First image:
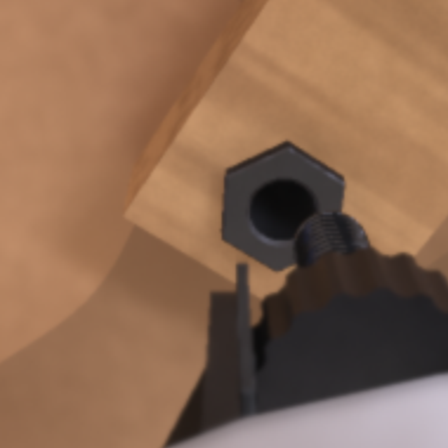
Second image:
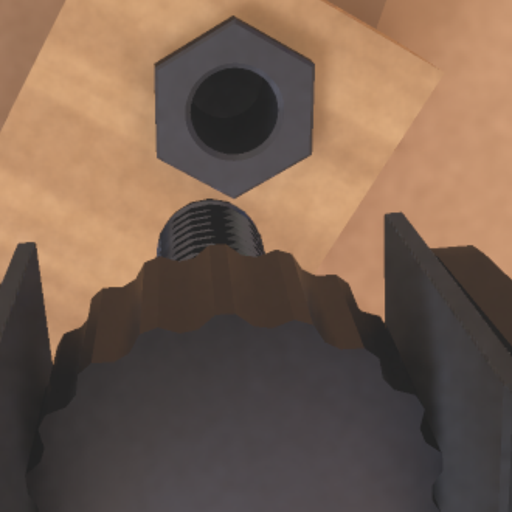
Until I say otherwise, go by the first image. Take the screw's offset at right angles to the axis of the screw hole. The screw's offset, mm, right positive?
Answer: 6 mm

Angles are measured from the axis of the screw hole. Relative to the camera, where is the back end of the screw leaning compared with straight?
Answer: Toward the camera

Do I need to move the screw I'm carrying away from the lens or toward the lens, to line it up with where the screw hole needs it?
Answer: I need to move it away from the lens.

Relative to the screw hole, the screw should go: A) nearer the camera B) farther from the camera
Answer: B

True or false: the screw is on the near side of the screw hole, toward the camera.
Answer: True
